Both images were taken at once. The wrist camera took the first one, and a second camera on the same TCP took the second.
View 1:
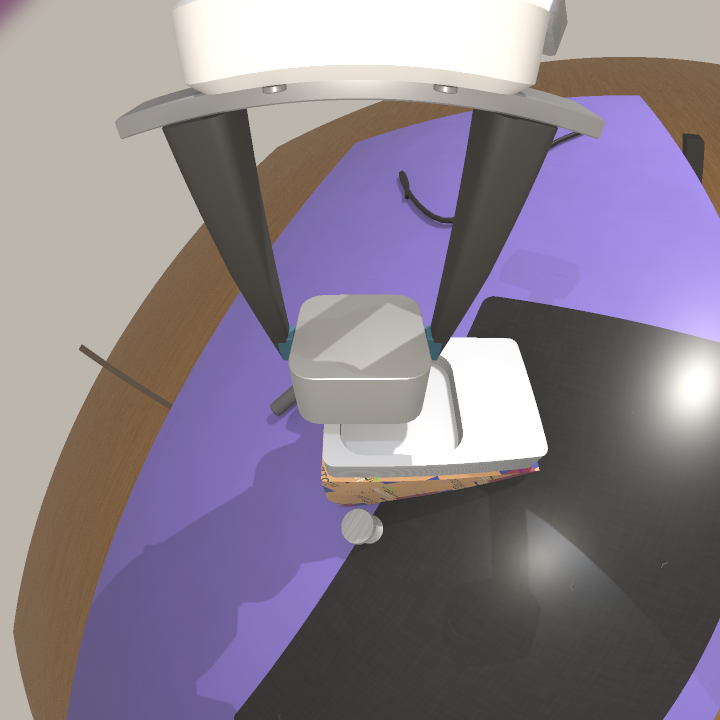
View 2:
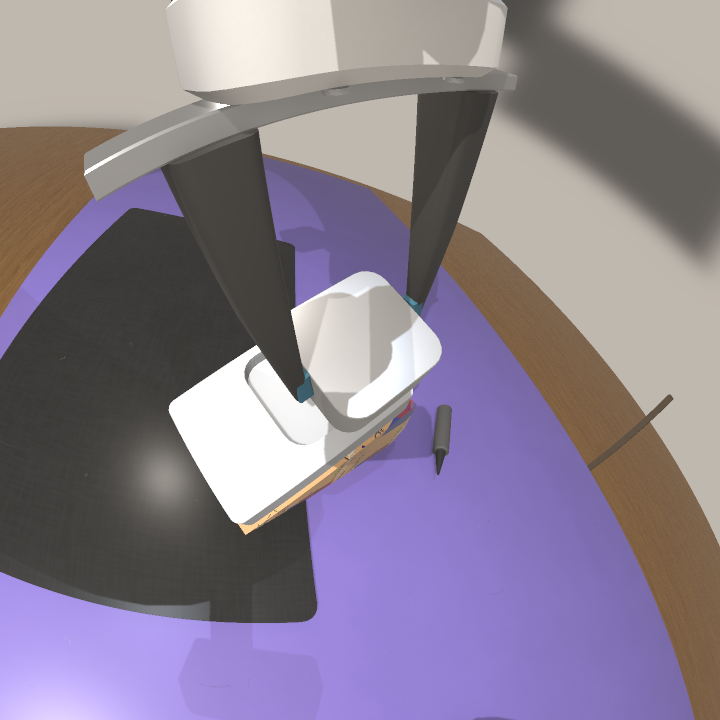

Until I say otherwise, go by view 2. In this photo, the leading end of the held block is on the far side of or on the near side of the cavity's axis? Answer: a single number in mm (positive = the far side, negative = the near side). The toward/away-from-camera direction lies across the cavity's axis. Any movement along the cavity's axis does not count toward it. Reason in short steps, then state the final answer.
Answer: View 2: leading end at (353, 362), cavity at (311, 376)
View 1: leading end at (360, 376), cavity at (400, 399)
Let g be the gap along the axis, d the offset away from view 2's camera, and s the offset to the right in view 2
s ≈ 21.3 mm
In view 2 it looks 3.1 mm out along the axis: 0.46 g + 0.88 d - 0.12 s = 3.1
In view 1 it looks 6.9 mm out along the axis: 0.51 g - 0.8 d + 0.32 s = 6.9
Solving: g = 5.6 mm, d = 3.5 mm
Answer: +3.5

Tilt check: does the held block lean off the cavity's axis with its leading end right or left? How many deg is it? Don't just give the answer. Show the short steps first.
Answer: Leading end at (353, 362)
20 mm back along its center line: (359, 345)
If it were straight, that would be at (355, 340)
The difference has a component of 4.2 px right
At about 2.24 px/mm, that's 4.2 / 2.24 = 1.9 mm
Its back end leans asin(1.9 / 20) = 5° that way, so its leading end points left
Answer: left, 5°

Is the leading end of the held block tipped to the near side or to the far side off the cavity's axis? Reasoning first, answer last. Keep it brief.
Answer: Leading end at (353, 362)
20 mm back along its center line: (359, 345)
If it were straight, that would be at (355, 340)
The difference has a component of 4.8 px to the near side
At about 1.9 px/mm, that's 4.8 / 1.9 = 2.5 mm
Its back end leans asin(2.5 / 20) = 7° that way, so its leading end points to the far side
Answer: far side

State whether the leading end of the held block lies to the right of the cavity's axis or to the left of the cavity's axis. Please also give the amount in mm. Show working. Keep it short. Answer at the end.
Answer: Leading end at (353, 362), cavity at (311, 376)
Gap along the axis ≈ 5.7 mm
Pushed straight in, it lands at (353, 368)
Its miss has a component of 42.0 px right
Scale that way ≈ 1.97 px/mm
Offset = 42.0 / 1.97 = 21.3 mm
Answer: right, 21.3 mm
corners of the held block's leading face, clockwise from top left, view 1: (308, 339), (411, 338), (425, 423), (295, 424)
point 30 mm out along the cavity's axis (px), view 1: (407, 362)
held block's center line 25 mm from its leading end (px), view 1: (359, 337)
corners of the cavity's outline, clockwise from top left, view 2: (236, 367), (323, 312), (392, 384), (298, 454)
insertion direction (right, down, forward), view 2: [-0.05, 0.49, 0.87]
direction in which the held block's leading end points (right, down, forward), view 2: [-0.15, 0.38, 0.91]
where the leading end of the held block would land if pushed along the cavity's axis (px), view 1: (360, 383)

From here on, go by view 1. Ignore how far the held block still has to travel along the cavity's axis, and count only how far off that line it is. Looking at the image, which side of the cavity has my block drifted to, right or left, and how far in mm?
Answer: Left, 20.4 mm

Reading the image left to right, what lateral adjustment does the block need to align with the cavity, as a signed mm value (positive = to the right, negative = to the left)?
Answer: +20.4 mm
